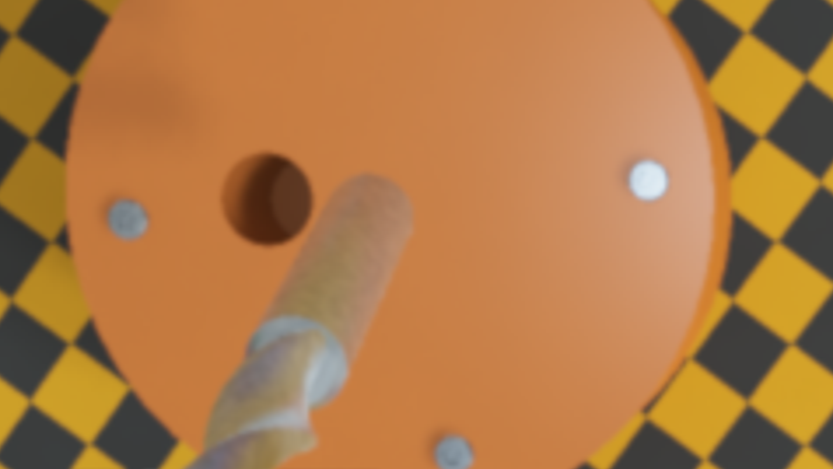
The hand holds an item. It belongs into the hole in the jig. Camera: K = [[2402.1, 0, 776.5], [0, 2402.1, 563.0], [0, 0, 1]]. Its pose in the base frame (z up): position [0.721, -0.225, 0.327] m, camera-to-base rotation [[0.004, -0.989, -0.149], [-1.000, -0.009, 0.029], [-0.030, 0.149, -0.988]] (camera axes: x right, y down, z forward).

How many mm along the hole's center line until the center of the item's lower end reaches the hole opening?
Hard to tell when looking along the axis: roughly 24 to 55 mm. A look from the side would help.
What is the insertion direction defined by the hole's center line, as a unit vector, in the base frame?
[0.00, 0.00, -1.00]
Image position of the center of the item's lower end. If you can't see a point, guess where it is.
(371, 212)
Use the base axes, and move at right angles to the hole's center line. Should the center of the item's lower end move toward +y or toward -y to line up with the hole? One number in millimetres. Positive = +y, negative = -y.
19
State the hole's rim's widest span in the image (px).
95 px
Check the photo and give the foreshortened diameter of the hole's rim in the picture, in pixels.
91 px
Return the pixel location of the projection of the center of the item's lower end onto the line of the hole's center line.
(194, 199)
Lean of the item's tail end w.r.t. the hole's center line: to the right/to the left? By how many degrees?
Right, 1.7°
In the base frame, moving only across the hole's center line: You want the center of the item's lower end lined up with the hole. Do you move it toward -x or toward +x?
+x
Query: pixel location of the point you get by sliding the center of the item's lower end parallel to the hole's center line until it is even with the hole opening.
(424, 211)
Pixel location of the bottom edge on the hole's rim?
(268, 246)
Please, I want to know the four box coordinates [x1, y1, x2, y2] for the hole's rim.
[221, 152, 313, 246]
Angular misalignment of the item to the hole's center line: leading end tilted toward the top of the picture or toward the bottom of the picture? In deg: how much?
Up, 17.1°
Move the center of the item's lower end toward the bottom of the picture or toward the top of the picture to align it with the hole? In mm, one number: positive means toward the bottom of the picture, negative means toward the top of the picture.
-1
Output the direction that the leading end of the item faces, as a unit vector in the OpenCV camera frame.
[0.00, -0.43, 0.90]
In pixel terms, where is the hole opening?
(267, 199)
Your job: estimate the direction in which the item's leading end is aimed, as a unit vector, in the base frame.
[0.29, 0.03, -0.96]
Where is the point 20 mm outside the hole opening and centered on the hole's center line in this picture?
(225, 199)
